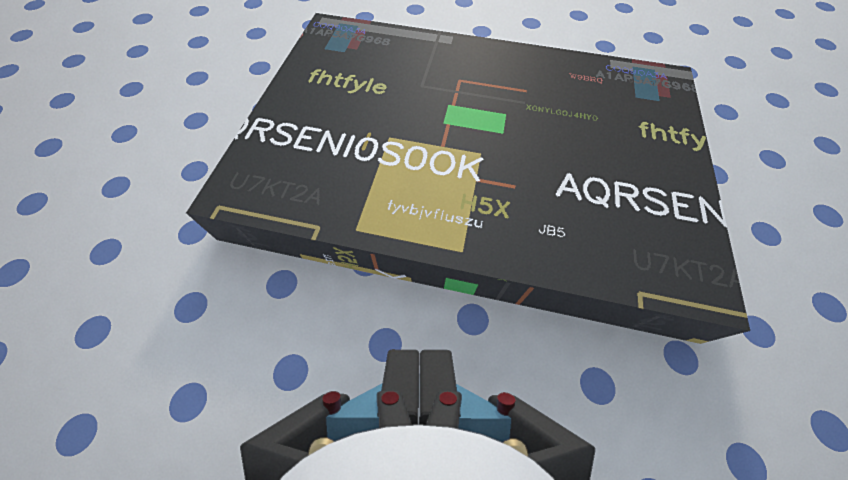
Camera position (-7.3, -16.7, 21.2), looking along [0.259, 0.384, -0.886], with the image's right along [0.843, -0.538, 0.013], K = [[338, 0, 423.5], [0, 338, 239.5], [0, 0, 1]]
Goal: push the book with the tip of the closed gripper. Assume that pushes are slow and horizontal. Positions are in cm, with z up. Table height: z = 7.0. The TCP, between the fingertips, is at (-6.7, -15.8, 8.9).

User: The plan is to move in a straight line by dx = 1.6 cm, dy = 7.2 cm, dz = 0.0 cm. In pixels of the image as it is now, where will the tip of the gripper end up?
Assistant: (362, 207)

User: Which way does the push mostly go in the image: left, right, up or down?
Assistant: up

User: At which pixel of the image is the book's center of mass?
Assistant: (471, 147)

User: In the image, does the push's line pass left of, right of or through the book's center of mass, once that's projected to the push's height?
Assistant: Left of it

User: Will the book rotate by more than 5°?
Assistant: Yes

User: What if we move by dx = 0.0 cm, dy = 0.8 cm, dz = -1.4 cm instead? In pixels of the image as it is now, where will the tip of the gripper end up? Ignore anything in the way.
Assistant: (408, 364)

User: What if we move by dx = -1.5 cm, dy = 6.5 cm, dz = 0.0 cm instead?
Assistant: (300, 252)
